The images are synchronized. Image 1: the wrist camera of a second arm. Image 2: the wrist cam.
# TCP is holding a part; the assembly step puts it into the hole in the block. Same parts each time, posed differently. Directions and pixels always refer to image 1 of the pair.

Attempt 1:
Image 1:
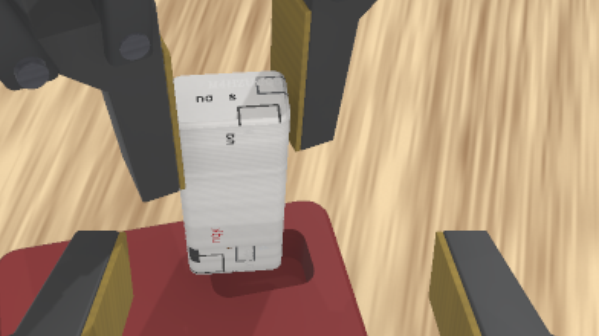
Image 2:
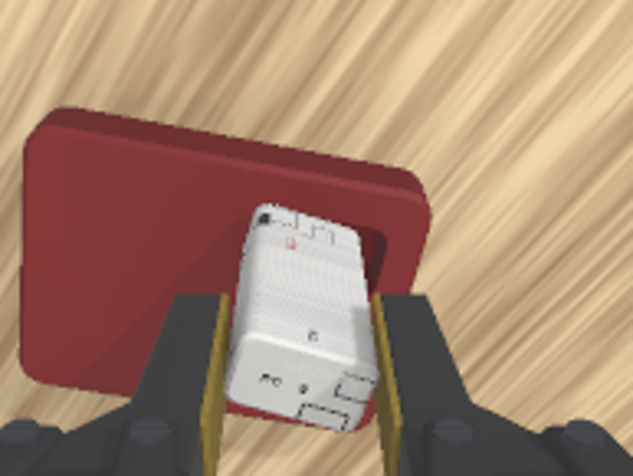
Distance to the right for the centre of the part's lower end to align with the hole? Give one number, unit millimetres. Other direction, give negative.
6.0
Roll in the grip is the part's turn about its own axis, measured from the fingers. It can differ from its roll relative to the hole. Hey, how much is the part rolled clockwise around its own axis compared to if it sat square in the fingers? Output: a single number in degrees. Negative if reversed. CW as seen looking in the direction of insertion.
19
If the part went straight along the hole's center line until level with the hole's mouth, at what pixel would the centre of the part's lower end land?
(234, 255)
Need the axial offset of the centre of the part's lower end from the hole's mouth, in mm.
2.5 mm

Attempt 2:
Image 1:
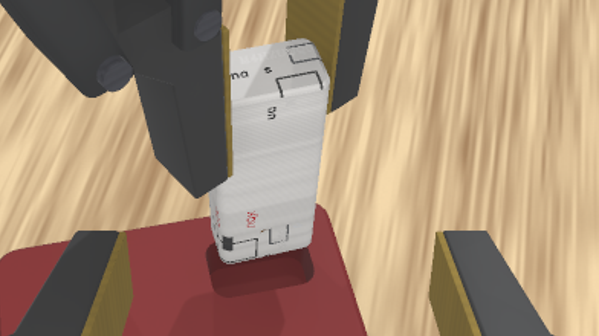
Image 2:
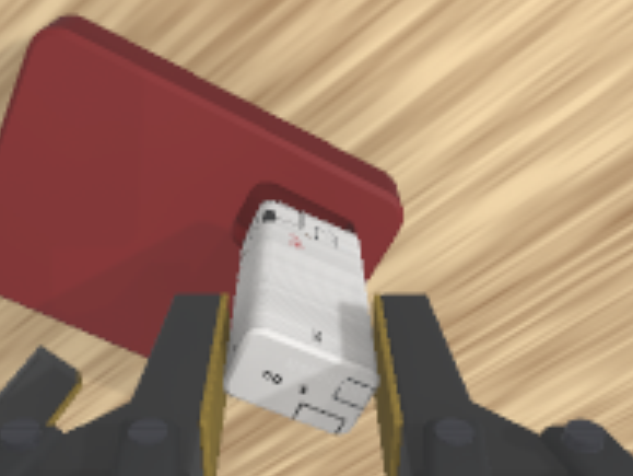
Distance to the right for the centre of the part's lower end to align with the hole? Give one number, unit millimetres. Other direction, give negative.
-0.2
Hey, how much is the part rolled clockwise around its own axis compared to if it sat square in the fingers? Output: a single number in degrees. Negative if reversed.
25
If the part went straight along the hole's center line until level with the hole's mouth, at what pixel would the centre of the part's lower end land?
(260, 254)
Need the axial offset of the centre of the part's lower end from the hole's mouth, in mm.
8.7 mm
